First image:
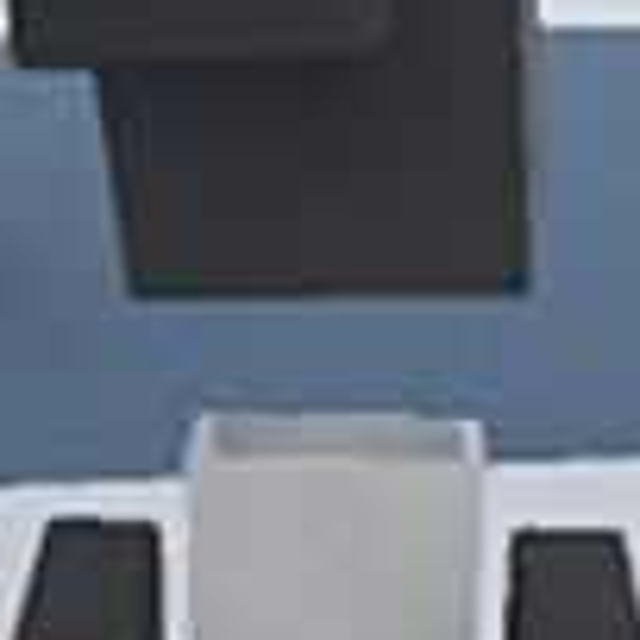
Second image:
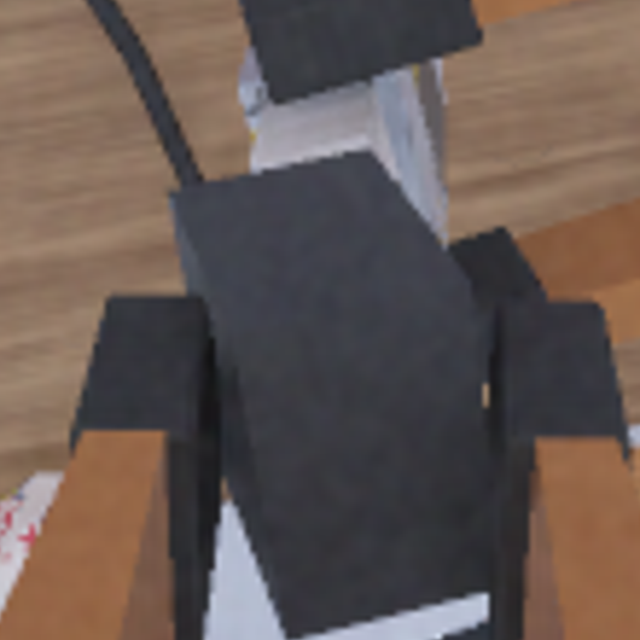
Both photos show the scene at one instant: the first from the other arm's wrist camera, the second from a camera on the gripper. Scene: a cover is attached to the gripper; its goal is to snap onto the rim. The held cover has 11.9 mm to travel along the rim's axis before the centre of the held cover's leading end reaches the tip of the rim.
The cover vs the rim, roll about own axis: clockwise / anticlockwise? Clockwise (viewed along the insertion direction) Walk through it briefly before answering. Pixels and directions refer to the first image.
Across its leading end, its midline runs from (156, 244) to (539, 238)
Matched to the rim, that would run from (152, 255) to (538, 227)
So it's rolled about 7° clockwise
Answer: Clockwise

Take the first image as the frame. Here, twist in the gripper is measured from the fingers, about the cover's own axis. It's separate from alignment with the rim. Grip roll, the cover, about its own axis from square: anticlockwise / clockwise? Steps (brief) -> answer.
Across its leading end, its midline runs from (156, 244) to (539, 238)
Square in the fingers, that would run from (163, 232) to (535, 251)
So it's rolled about 8° anticlockwise
Answer: Anticlockwise

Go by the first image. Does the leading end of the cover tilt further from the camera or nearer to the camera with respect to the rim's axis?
Further

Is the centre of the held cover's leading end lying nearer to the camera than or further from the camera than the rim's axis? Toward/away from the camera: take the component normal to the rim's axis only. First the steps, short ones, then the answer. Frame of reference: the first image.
The first image: leading end at (345, 241), rim at (337, 438)
The second image: leading end at (291, 309), rim at (337, 249)
Let g be the gap along the axis, d the offset away from the first image's camera, and s the offset to the right in the first image
s ≈ 0.3 mm
In the first image it looks 12.4 mm out along the axis: 0.96 g + 0.28 d = 12.4
In the second image it looks -3.1 mm across the axis (right is positive): -0.93 d - 0.37 s = -3.1
Solving: g = 12.0 mm, d = 3.2 mm
Answer: Further

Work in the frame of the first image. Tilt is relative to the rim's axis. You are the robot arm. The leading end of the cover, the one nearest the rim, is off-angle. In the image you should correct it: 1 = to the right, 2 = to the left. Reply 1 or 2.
2

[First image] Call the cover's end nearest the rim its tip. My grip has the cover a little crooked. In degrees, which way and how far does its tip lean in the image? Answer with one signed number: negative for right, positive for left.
-6°
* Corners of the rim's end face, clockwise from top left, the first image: (198, 413), (477, 420), (485, 465), (185, 458)
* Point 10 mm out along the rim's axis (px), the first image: (339, 282)
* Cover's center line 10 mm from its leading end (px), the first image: (331, 89)
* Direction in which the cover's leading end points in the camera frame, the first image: [0.07, 0.79, 0.61]
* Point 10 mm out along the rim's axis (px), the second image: (331, 294)
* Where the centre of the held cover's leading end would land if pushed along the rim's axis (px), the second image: (299, 255)
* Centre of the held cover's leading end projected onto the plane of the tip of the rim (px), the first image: (342, 424)
